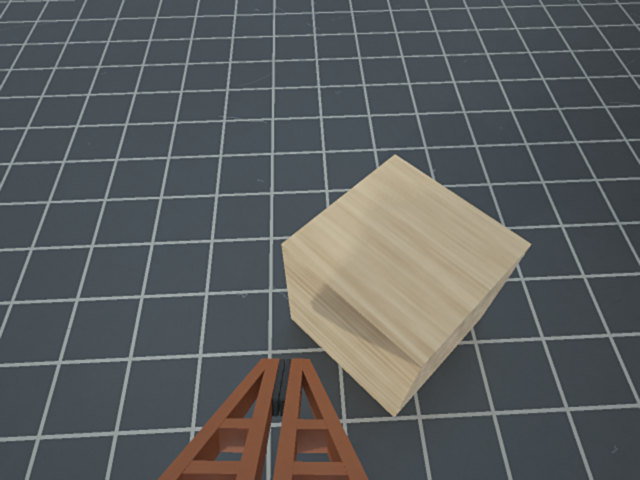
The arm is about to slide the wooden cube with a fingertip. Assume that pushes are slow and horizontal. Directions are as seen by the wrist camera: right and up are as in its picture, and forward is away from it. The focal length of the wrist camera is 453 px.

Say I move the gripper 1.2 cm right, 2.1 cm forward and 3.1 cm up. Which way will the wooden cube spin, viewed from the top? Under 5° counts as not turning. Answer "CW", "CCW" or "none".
CW
